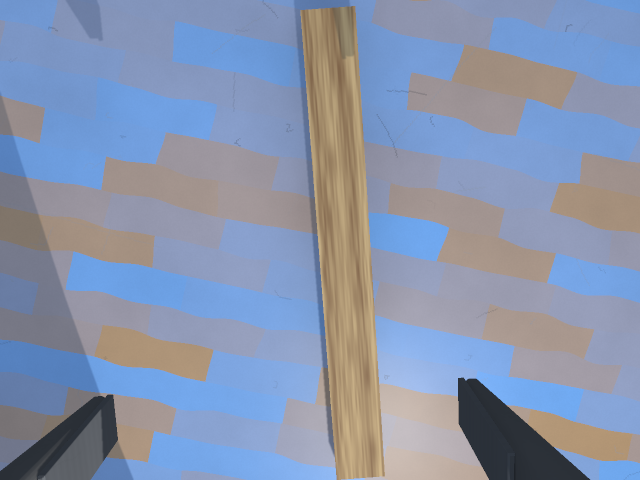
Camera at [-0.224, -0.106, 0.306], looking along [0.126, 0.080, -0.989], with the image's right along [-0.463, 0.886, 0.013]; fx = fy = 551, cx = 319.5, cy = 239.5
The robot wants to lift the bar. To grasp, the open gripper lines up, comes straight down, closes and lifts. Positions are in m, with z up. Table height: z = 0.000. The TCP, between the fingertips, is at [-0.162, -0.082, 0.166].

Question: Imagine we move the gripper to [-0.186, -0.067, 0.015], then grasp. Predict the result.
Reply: It's held firmly, and lifts cleanly.
